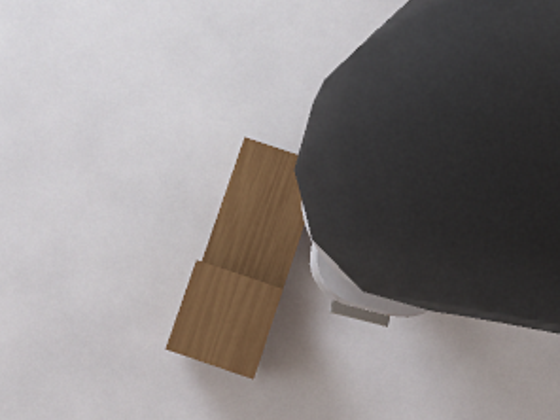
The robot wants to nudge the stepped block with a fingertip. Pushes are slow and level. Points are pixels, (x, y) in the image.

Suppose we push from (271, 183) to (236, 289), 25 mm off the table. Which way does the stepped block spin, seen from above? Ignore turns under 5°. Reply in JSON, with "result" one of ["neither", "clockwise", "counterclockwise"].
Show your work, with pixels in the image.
In the image, it goes mostly down.
The center of mass is at (240, 279).
The push's line passes through the center of mass.
Pushing down, through the center of mass, slides it with almost no turn.
Answer: {"result": "neither"}
